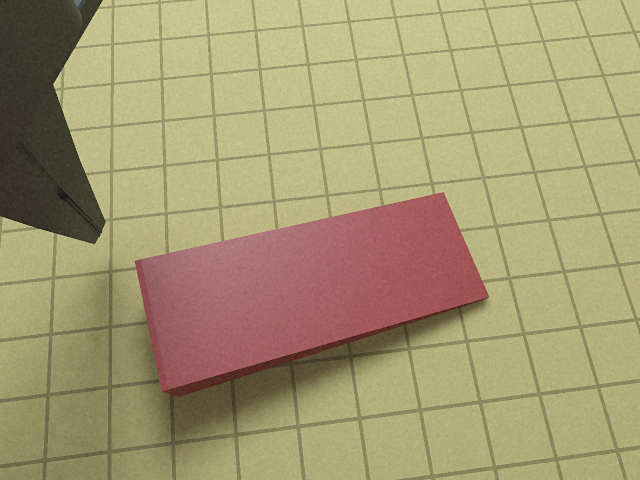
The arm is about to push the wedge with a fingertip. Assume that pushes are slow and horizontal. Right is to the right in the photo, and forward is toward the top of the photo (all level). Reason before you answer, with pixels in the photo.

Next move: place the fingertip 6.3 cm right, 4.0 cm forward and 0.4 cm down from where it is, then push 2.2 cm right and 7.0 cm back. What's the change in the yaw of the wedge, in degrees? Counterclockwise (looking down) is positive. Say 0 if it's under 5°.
Center of mass: (280, 295)
Path: (283, 137) to (344, 320)
Looking along the push, its line passes 1.8 cm left of the center of mass.
Pushing on the left turns it clockwise.
Answer: -40
